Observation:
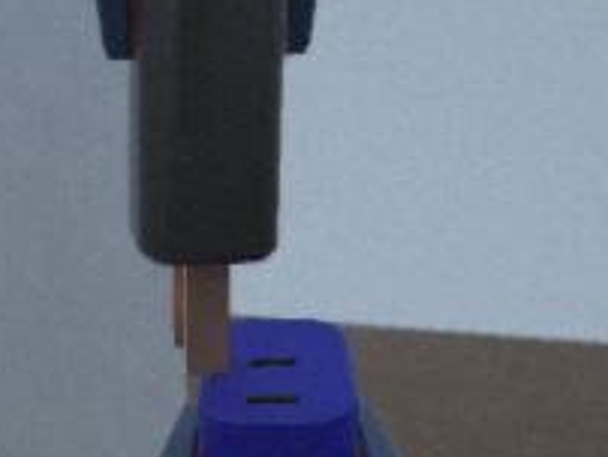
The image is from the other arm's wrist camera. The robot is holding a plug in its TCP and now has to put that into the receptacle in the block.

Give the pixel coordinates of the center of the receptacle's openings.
(272, 379)
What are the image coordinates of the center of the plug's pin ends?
(199, 359)
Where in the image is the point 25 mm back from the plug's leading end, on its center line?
(200, 195)
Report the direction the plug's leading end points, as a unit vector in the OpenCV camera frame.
[-0.04, 0.96, 0.27]
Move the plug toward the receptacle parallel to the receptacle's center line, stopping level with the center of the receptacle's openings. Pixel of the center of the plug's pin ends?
(200, 378)
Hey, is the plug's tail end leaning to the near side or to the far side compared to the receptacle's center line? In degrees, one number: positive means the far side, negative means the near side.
4
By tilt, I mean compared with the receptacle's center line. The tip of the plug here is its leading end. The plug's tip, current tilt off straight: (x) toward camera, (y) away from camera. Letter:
x
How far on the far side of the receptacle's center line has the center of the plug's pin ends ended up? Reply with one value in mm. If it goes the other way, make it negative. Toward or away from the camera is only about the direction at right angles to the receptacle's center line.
1.4
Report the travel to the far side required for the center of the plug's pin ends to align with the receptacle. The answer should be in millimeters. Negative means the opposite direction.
-1.4
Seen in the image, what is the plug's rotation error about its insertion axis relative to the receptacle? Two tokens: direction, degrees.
anticlockwise 13
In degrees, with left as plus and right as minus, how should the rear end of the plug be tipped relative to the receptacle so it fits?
+2°
